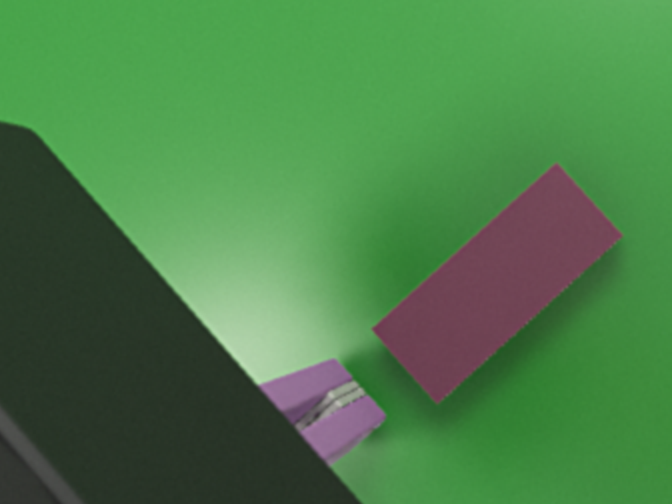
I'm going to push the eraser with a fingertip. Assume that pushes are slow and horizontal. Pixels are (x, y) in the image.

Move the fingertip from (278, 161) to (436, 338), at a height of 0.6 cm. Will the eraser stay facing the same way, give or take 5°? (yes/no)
no
